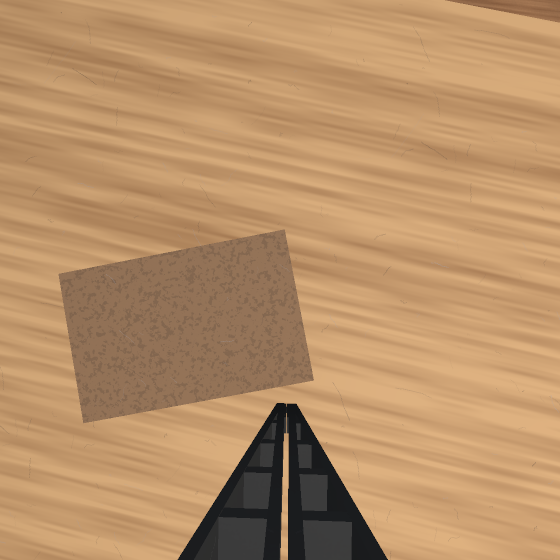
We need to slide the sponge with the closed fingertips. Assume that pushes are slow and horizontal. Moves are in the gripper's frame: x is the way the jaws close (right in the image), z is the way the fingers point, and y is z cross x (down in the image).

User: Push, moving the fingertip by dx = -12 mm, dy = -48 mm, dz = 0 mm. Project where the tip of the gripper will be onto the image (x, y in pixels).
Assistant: [263, 313]

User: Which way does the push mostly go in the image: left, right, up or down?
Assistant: up

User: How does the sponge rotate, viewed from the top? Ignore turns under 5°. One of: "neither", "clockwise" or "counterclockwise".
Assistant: counterclockwise
